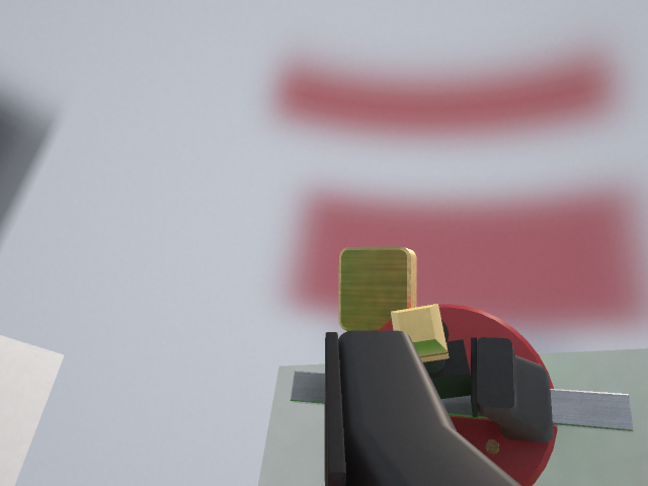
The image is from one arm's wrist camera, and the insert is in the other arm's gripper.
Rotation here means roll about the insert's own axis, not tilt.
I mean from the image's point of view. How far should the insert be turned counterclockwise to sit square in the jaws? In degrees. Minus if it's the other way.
-12
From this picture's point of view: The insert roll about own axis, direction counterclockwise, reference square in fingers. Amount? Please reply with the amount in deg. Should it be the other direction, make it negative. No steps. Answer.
12
